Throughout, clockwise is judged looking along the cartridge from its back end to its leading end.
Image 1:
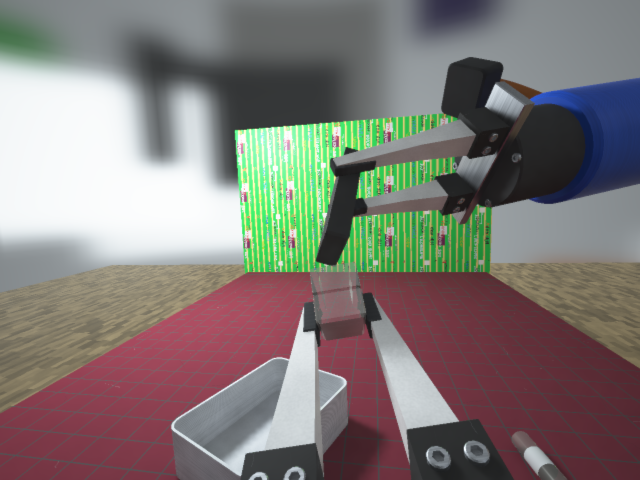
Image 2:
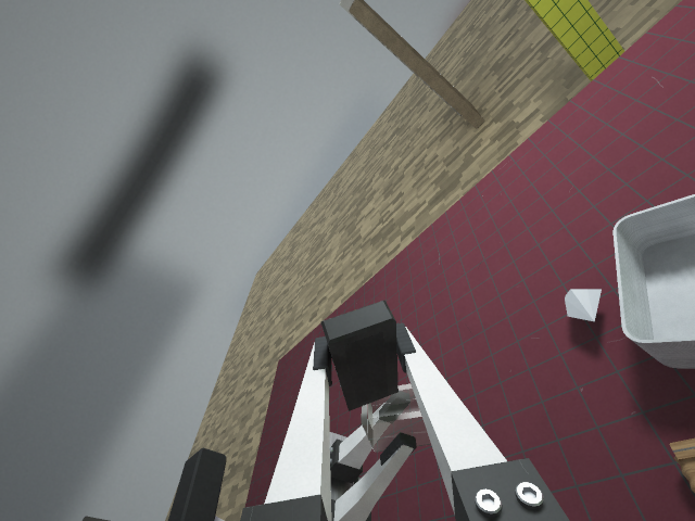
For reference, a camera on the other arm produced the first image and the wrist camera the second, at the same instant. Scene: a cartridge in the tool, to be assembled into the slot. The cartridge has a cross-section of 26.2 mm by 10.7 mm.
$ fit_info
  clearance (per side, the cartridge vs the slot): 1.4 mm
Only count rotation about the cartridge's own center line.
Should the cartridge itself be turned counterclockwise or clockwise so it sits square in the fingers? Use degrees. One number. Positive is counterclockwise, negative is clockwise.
-11
